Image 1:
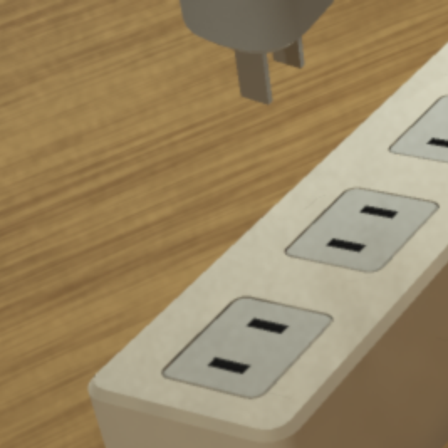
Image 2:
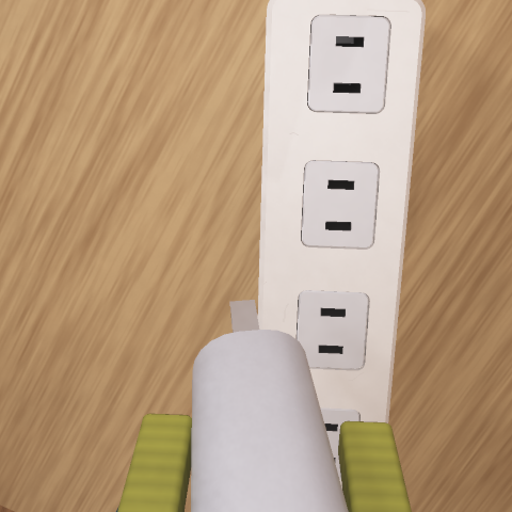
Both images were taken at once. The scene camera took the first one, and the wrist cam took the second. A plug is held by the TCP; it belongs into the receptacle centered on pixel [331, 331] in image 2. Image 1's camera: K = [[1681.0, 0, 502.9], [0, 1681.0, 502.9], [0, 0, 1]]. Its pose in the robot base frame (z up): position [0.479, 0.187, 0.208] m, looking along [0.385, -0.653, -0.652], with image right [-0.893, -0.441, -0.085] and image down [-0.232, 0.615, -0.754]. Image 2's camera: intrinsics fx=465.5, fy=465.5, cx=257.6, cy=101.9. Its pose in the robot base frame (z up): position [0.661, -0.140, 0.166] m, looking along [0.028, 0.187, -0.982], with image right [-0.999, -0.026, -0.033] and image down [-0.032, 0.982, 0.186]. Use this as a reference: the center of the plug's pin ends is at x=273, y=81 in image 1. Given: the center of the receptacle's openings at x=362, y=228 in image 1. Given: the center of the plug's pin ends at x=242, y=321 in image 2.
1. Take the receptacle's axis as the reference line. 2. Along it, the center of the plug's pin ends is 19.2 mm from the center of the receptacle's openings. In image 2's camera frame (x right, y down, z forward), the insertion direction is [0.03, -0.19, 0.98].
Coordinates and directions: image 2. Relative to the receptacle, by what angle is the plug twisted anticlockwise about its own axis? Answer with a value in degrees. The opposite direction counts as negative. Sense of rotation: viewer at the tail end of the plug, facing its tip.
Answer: 1

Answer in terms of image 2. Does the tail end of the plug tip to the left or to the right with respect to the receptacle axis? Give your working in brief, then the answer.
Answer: Tip at x=242, y=321
30 mm back along its center line: x=255, y=434
If it were straight, that would be at x=231, y=420
The difference has a component of 22.3 px to the right
At about 5.01 px/mm, that's 22.3 / 5.01 = 4.5 mm
Its tail end leans asin(4.5 / 30) = 9° that way, so its tip points to the left
Answer: Right

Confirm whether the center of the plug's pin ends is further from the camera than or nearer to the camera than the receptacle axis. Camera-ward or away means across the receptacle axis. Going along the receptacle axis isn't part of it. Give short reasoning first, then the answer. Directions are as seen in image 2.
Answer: Image 2: tip at x=242, y=321, receptacle at x=331, y=331
Image 1: tip at x=273, y=81, receptacle at x=362, y=228
Let g be the gap along the axis, d the offset away from image 2's camera, and s the offset to the right in image 2
s ≈ -25.1 mm
In image 2 it looks -5.2 mm out along the axis: 0.61 g + 0.79 d + 0.1 s = -5.2
In image 1 it looks 30.9 mm out along the axis: 0.86 g - 0.44 d - 0.25 s = 30.9
Solving: g = 19.3 mm, d = -18.3 mm
Answer: Nearer

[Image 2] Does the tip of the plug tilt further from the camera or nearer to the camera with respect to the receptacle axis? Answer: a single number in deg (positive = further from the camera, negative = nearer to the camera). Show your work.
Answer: If it were straight, the plug would be seen about 36° from end-on
It's seen about 43° from end-on
Its tail end leans 43 - 36 = 7° further from the camera, so its tip points nearer to the camera
Answer: -7
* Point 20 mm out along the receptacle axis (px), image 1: x=347, y=135
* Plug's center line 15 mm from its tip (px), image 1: x=265, y=17
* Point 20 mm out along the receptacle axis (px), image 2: x=341, y=381
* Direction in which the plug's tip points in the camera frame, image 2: [-0.12, -0.31, 0.94]
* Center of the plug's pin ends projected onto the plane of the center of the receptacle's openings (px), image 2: x=246, y=280
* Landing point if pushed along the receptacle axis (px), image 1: x=289, y=167

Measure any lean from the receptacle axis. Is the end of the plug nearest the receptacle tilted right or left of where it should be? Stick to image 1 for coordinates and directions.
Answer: left

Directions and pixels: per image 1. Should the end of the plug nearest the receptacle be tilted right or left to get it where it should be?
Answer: right
